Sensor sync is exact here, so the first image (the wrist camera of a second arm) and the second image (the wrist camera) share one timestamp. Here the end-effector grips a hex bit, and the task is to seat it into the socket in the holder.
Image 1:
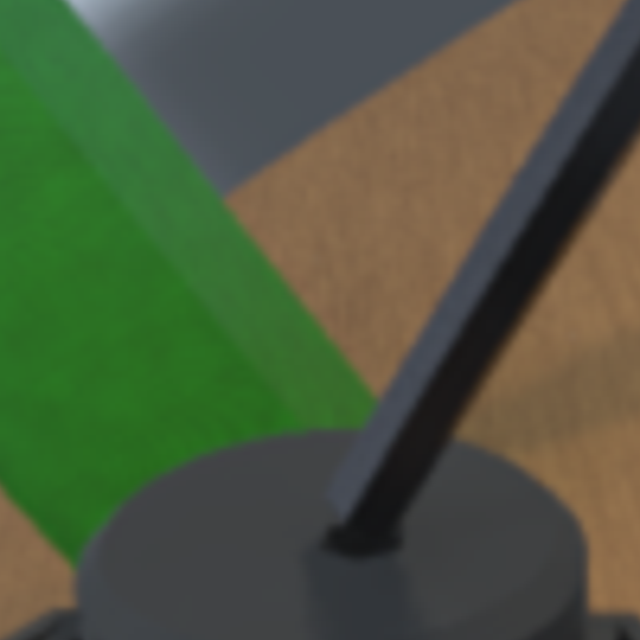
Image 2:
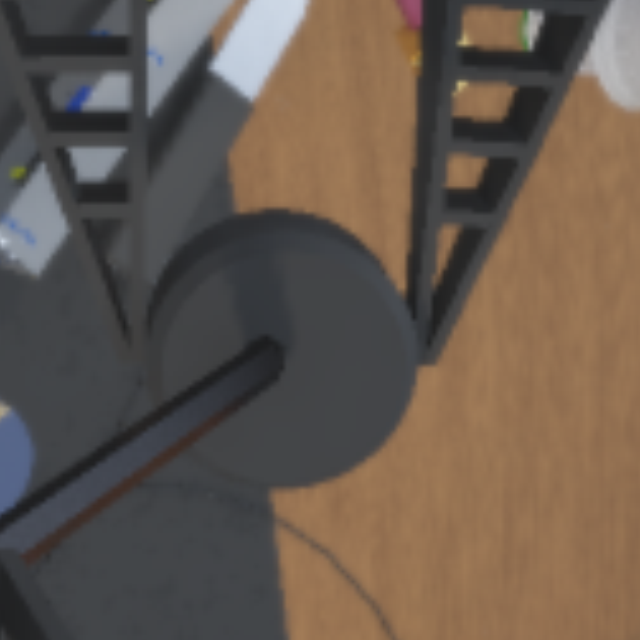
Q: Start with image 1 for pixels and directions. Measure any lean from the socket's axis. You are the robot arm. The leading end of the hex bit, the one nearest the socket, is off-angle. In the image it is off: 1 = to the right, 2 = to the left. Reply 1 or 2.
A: 2
